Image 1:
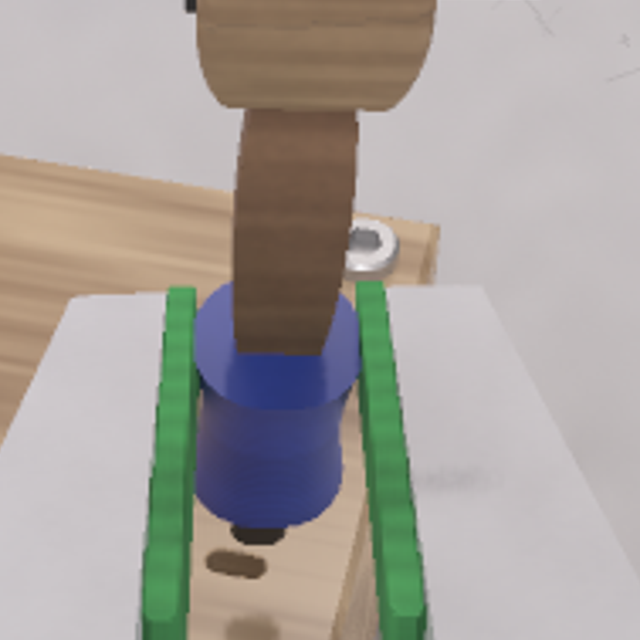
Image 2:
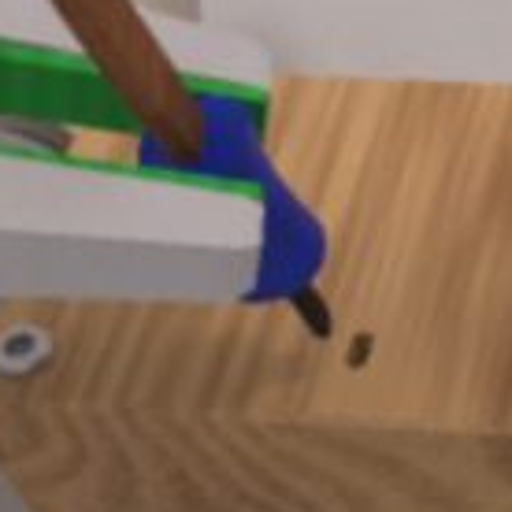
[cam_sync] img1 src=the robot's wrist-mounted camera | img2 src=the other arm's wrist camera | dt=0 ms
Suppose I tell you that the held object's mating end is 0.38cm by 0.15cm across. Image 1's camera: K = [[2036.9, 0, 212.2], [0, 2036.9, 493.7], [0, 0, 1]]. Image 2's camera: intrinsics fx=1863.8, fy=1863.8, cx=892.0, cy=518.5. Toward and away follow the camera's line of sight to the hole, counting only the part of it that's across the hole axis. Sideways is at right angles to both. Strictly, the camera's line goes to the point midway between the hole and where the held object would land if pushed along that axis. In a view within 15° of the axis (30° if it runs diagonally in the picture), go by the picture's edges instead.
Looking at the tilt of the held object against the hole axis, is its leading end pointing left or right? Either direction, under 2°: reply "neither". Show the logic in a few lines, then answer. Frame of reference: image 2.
Leading end at [325, 326]
30 mm back along its center line: [163, 102]
If it were straight, that would be at [220, 80]
The difference has a component of 61.4 px left
At about 13.26 px/mm, that's 61.4 / 13.26 = 4.6 mm
Its tail end leans asin(4.6 / 30) = 9° that way, so its leading end points right
Answer: right
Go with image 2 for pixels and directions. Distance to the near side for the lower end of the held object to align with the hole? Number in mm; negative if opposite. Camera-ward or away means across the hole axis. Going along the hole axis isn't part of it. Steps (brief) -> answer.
Image 2: leading end at [325, 326], hole at [359, 349]
Image 1: leading end at [257, 537], hole at [236, 563]
Let g be the gap along the axis, d the offset away from image 2's camera, and s the offset to the right in image 2
s ≈ -2.0 mm
In image 2 it looks 3.0 mm out along the axis: 0.67 g + 0.74 d + 0.01 s = 3.0
In image 1 it looks 1.5 mm across the axis (right is positive): -0.96 d - 0.29 s = 1.5
Solving: g = 5.6 mm, d = -1.0 mm
Answer: -1.0
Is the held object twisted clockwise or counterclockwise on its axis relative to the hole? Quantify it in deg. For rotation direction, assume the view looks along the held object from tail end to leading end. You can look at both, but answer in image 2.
counterclockwise, 13°
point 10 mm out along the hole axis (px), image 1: [235, 479]
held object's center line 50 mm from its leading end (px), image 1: [308, 60]
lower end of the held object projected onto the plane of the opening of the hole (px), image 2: [341, 364]
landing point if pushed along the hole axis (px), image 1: [257, 582]
